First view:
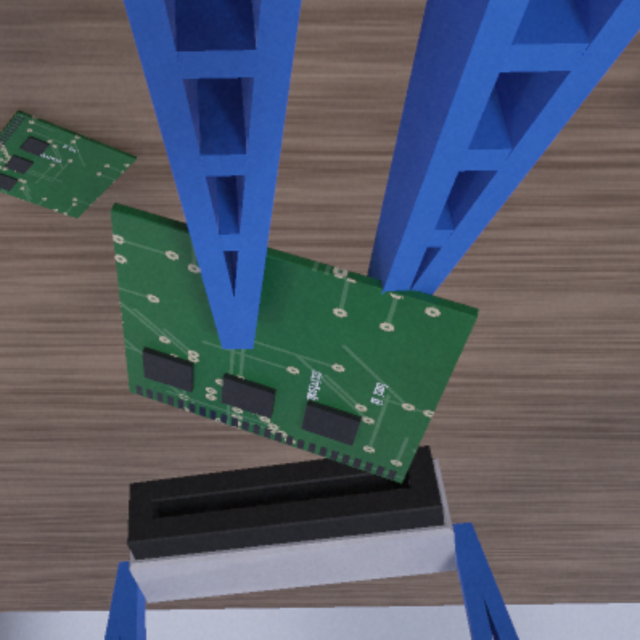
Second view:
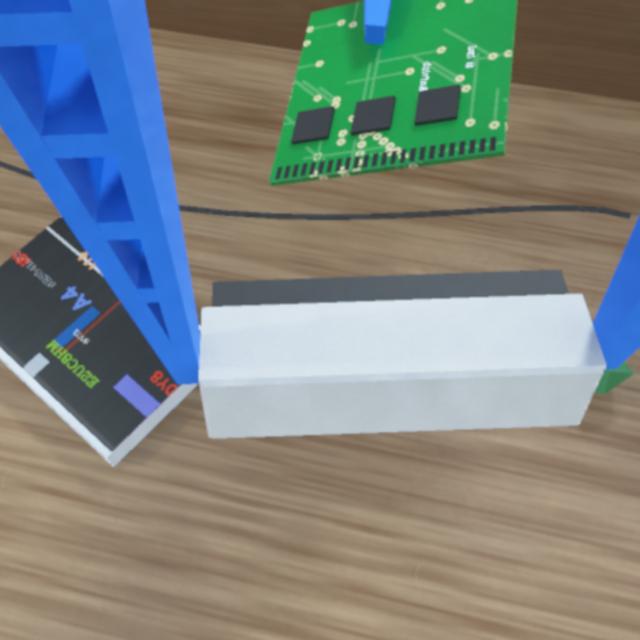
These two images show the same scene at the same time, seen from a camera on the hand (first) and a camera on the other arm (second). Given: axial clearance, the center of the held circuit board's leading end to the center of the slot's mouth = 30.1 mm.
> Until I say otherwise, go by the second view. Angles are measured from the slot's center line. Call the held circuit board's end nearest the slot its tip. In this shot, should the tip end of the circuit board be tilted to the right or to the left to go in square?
It should be tilted to the right.
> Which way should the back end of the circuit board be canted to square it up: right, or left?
It should be canted left.
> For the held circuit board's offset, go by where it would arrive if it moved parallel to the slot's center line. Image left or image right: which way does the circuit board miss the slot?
Image right
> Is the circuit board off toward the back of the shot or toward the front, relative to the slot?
Toward the front
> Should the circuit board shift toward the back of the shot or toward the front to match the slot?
Toward the back
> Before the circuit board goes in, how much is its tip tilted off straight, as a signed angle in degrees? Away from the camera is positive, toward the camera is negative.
+8°
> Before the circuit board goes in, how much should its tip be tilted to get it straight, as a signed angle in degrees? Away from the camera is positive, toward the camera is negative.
-8°
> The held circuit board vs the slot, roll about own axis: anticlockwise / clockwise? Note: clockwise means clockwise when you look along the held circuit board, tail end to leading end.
clockwise
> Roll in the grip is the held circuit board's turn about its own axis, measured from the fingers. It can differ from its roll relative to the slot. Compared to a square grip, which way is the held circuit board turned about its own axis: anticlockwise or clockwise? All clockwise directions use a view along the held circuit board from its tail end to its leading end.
clockwise
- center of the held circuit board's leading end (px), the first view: (262, 432)
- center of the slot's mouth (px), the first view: (277, 493)
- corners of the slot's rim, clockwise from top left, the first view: (152, 500), (407, 469), (410, 486), (152, 517)
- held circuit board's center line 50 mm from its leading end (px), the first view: (285, 274)
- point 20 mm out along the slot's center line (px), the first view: (260, 438)
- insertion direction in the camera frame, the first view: [0.23, 0.69, 0.69]
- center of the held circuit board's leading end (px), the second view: (379, 170)
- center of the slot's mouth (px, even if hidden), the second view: (384, 300)
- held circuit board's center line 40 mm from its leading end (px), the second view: (403, 34)
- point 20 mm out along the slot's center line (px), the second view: (373, 225)
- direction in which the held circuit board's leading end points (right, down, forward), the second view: [-0.19, 0.86, -0.48]
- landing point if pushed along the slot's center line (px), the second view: (396, 278)
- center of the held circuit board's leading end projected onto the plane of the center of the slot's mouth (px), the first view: (288, 519)
